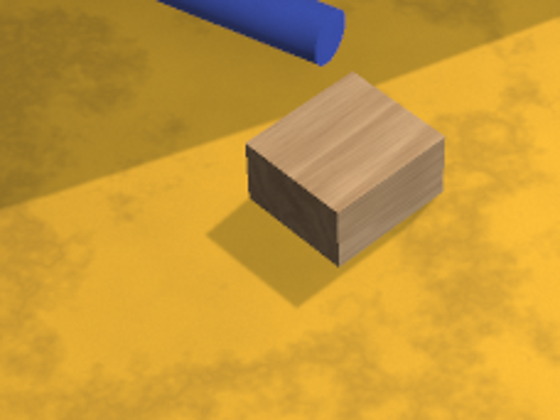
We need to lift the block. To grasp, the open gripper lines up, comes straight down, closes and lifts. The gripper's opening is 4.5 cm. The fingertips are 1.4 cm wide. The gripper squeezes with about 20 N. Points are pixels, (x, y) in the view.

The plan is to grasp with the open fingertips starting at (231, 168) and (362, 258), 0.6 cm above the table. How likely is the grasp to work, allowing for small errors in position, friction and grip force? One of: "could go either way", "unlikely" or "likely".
likely
